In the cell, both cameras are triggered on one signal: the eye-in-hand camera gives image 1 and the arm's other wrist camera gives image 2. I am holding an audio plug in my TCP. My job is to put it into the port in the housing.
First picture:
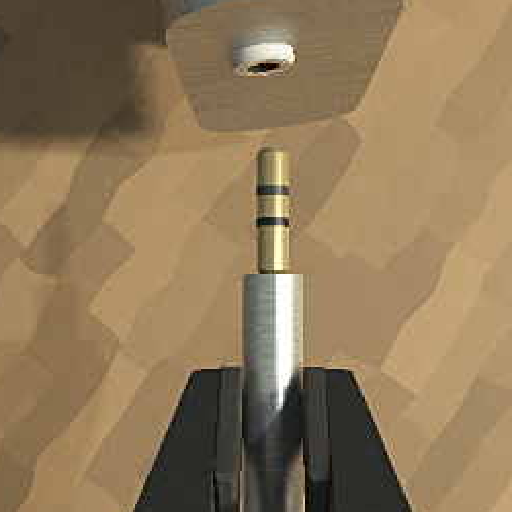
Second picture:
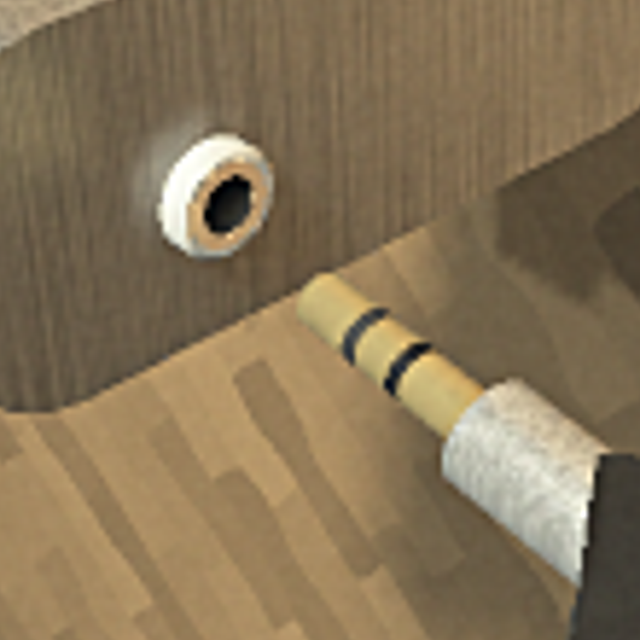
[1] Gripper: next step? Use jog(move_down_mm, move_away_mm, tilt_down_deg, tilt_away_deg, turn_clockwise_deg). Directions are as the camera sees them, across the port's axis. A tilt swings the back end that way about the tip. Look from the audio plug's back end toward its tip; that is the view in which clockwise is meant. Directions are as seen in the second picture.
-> jog(-1.6, 1.3, -5, -5, 0)
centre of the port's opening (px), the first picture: x=262, y=67
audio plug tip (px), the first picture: x=272, y=149
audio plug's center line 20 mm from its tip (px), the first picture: x=272, y=330
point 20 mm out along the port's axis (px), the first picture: x=285, y=242
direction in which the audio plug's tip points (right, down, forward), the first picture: [0.00, -1.00, 0.03]
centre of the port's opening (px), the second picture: x=229, y=205
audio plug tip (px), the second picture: x=315, y=293
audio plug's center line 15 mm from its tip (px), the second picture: x=500, y=443
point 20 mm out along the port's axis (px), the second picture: x=470, y=357
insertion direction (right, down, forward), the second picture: [-0.75, -0.48, 0.45]
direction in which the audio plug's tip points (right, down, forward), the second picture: [-0.73, -0.58, 0.36]
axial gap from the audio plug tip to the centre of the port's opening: 0.0098 m
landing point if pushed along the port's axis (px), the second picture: x=201, y=220
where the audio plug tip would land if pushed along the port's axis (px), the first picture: x=261, y=62
